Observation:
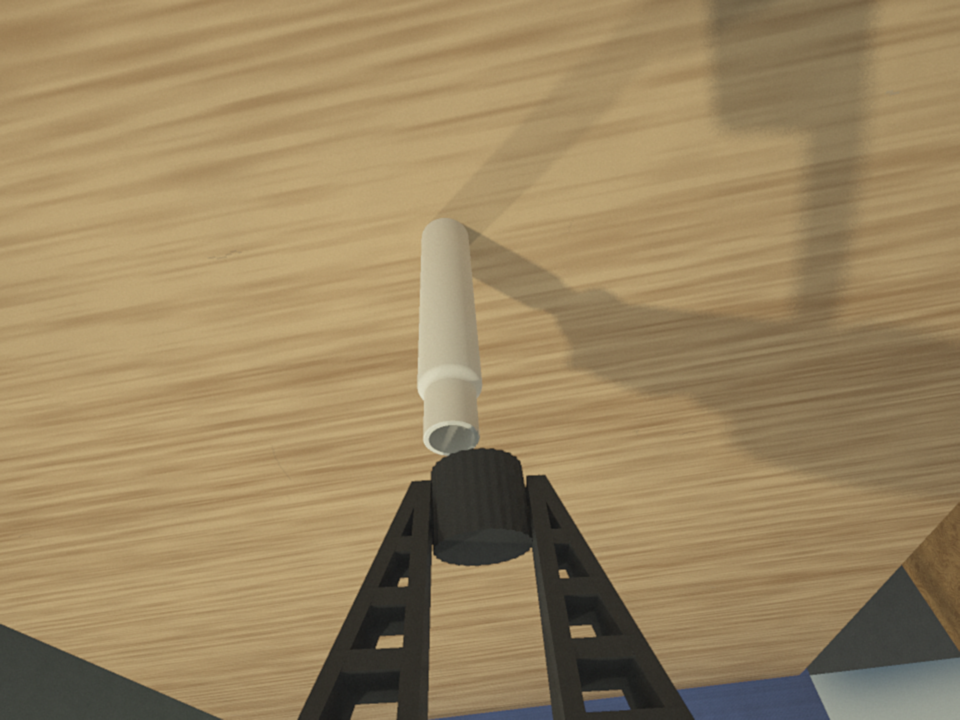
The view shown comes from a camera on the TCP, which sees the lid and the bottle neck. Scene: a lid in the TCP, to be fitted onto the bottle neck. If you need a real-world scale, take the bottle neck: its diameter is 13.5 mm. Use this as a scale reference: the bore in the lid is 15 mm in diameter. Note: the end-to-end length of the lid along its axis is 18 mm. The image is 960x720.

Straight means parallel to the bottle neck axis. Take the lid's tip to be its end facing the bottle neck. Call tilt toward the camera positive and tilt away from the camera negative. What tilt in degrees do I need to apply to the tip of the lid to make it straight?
-6.1°

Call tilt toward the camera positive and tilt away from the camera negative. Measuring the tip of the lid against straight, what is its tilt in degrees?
+6.1°

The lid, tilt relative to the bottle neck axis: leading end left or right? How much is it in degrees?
1.3 deg left

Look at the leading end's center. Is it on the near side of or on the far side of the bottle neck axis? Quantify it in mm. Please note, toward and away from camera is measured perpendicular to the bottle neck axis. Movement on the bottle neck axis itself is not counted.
0 mm
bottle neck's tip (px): (451, 439)
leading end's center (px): (476, 471)
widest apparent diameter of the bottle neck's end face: 56 px
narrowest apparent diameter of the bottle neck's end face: 34 px
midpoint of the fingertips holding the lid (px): (479, 487)
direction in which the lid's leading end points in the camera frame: [-0.09, -0.76, 0.64]
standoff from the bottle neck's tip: 9 mm
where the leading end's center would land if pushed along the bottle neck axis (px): (474, 438)
